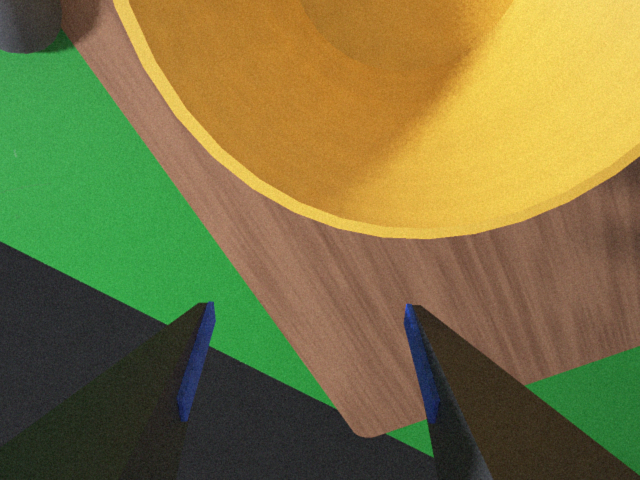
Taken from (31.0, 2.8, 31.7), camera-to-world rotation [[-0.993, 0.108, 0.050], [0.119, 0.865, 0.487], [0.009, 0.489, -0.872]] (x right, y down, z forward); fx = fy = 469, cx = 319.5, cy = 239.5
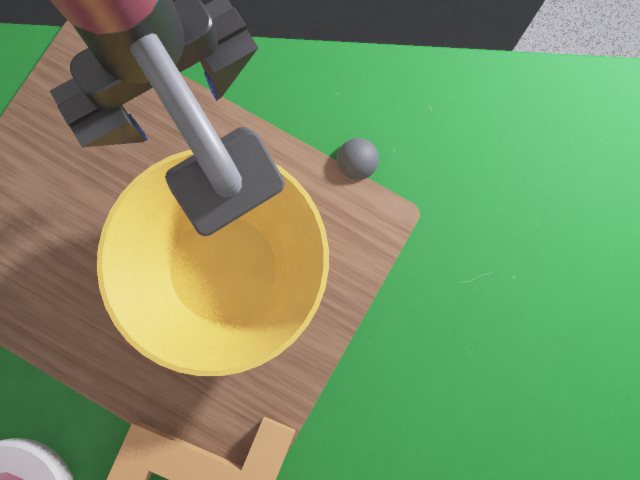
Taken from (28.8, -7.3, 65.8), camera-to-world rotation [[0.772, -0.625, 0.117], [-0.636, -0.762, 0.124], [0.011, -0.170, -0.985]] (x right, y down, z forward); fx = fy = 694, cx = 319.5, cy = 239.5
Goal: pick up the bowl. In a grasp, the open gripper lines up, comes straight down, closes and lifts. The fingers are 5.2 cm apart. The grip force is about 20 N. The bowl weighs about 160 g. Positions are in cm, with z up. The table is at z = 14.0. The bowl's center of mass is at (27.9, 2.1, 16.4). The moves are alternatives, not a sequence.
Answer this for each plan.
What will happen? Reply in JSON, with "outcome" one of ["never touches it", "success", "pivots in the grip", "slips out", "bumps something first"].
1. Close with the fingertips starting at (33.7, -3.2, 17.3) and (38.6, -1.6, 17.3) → {"outcome": "bumps something first"}
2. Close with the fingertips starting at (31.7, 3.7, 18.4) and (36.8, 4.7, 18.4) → {"outcome": "pivots in the grip"}
